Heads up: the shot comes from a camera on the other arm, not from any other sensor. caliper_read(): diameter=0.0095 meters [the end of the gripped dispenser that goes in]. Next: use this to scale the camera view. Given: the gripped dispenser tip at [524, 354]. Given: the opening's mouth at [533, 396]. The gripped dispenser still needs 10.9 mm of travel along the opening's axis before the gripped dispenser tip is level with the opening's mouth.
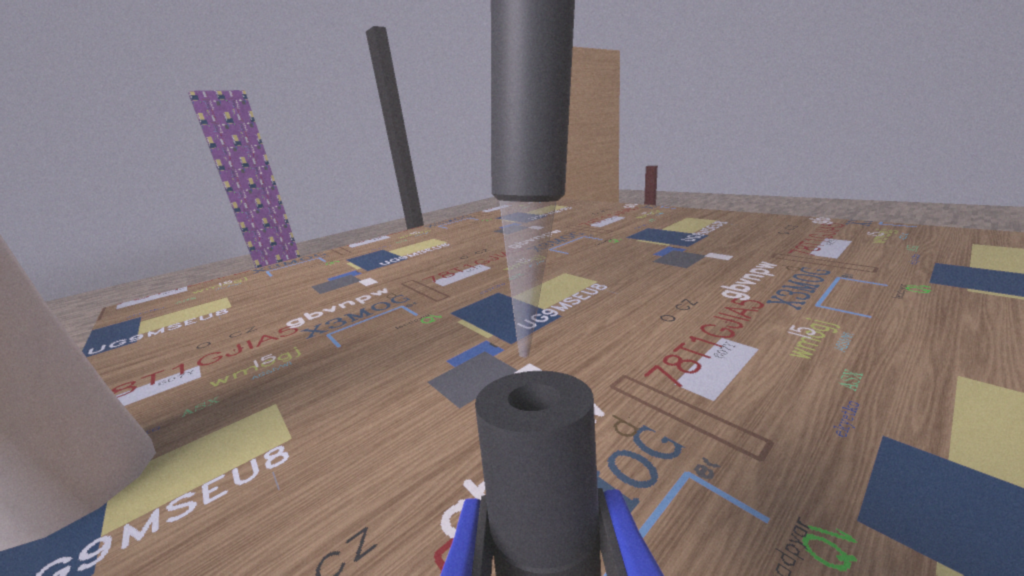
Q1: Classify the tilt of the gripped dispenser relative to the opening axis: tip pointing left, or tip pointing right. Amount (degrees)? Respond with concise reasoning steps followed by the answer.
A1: Tip at [524, 354]
50 mm back along its center line: [531, 49]
If it were straight, that would be at [498, 57]
The difference has a component of 33.0 px right
At about 6.57 px/mm, that's 33.0 / 6.57 = 5.0 mm
Its tail end leans asin(5.0 / 50) = 6° that way, so its tip points left
Answer: 6 degrees left
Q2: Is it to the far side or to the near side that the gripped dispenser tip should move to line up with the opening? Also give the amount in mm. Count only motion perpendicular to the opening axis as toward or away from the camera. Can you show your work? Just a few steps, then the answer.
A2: Tip at [524, 354], opening at [533, 396]
Gap along the axis ≈ 10.9 mm
Pushed straight in, it lands at [528, 407]
Its miss has a component of 10.1 px to the near side
Scale that way ≈ 2.65 px/mm
Offset = 10.1 / 2.65 = 3.8 mm
Answer: 3.8 mm to the far side
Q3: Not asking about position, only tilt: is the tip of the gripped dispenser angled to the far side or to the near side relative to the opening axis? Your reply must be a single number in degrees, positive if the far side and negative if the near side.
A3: 4
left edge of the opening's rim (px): [507, 398]
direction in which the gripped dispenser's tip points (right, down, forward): [-0.01, 0.96, 0.29]
